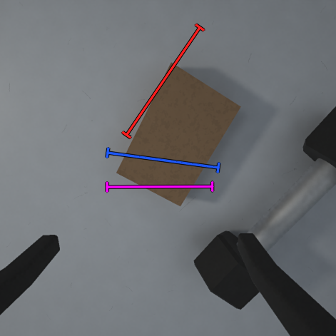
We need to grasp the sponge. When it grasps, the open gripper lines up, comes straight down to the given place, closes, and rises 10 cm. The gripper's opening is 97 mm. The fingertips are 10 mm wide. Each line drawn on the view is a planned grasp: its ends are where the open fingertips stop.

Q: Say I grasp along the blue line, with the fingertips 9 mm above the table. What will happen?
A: It's held firmly, and lifts cleanly.
